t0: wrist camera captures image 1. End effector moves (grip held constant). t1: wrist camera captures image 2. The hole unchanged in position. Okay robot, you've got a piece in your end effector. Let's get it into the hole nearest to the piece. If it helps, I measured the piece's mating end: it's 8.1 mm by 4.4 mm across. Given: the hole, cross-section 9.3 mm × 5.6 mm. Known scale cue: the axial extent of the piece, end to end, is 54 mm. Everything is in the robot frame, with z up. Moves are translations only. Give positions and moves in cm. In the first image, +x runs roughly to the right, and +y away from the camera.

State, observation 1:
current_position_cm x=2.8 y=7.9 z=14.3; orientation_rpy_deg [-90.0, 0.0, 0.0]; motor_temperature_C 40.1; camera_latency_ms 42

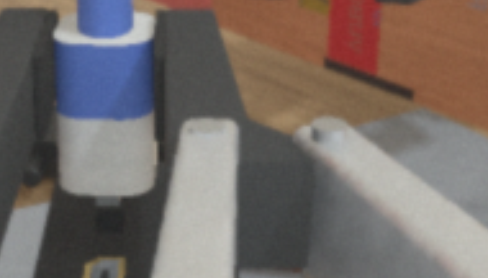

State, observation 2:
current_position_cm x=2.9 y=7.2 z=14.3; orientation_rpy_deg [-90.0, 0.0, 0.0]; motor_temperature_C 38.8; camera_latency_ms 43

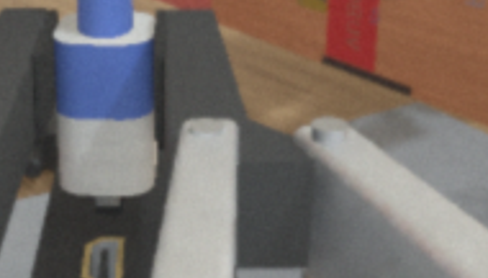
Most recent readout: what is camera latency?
43 ms
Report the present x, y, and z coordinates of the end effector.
x=2.9 y=7.2 z=14.3
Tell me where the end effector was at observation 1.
x=2.8 y=7.9 z=14.3
